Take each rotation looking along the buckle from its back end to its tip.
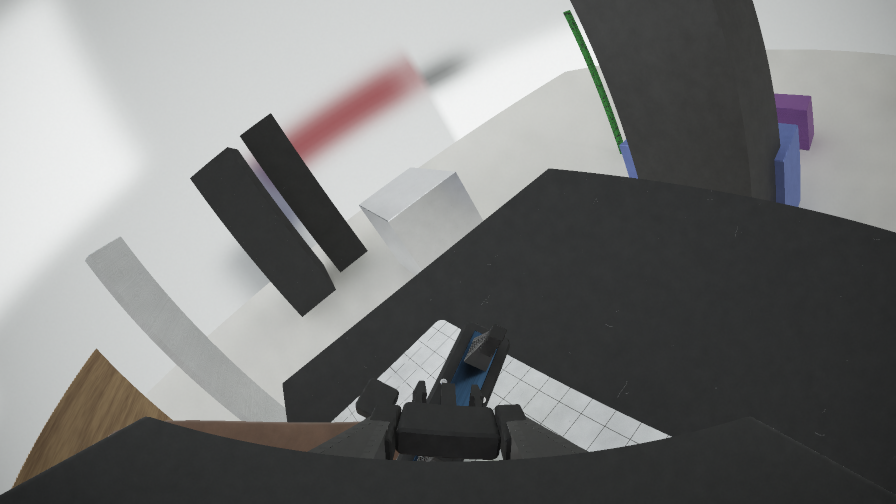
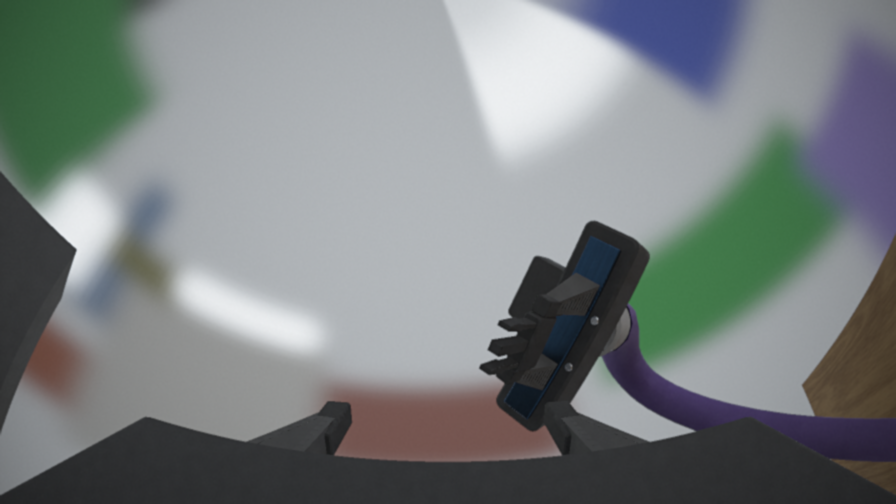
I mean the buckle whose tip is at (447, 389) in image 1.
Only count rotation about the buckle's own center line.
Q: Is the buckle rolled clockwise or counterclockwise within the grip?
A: Clockwise
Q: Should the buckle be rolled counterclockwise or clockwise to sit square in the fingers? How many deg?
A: 4.5 degrees counterclockwise
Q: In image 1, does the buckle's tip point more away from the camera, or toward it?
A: Away
